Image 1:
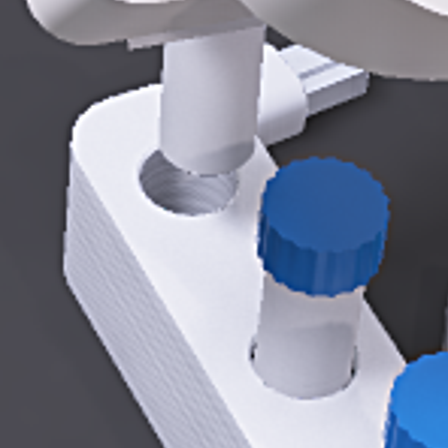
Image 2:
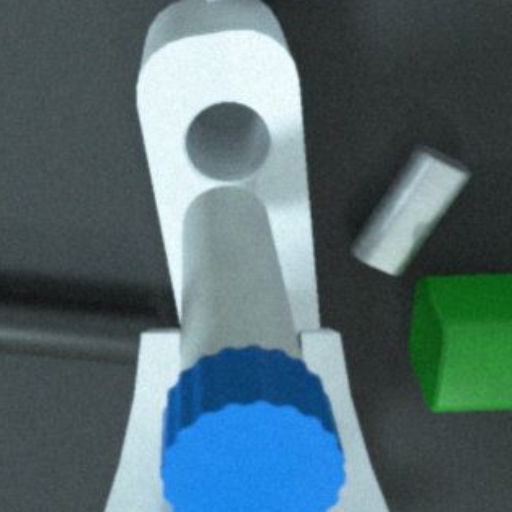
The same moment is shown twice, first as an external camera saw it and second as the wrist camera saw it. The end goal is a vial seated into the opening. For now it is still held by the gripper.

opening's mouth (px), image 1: (189, 176)
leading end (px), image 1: (206, 145)
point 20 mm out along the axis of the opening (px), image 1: (197, 98)
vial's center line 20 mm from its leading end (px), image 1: (213, 58)
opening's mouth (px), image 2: (228, 143)
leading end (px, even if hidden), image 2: (225, 224)
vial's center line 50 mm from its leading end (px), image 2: (242, 376)
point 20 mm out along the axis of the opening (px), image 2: (232, 185)
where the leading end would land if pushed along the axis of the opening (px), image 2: (222, 184)
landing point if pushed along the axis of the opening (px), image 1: (199, 214)
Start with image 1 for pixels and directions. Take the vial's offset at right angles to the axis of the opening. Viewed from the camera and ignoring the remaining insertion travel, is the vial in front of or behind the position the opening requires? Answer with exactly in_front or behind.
in_front
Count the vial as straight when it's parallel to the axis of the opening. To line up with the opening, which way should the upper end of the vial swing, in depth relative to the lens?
Toward the lens
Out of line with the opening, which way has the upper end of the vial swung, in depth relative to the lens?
Away from the lens
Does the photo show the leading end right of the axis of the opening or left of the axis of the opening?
right
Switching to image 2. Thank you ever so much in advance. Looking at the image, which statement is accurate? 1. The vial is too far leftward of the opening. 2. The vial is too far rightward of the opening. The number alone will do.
1
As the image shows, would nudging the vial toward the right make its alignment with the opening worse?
No
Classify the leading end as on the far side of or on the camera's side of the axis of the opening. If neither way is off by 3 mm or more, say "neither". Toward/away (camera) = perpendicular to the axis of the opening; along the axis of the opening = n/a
far side
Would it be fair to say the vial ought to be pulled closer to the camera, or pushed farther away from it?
pulled
